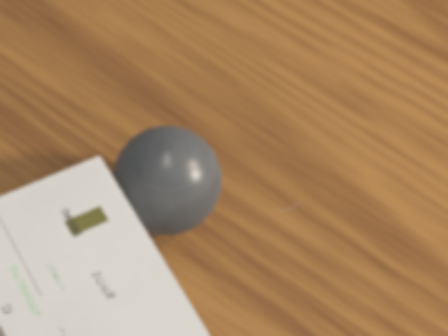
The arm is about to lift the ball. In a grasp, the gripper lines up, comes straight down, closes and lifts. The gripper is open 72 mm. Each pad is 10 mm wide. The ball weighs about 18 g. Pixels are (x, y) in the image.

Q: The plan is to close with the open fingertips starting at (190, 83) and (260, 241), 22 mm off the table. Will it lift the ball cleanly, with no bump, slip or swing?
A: No.
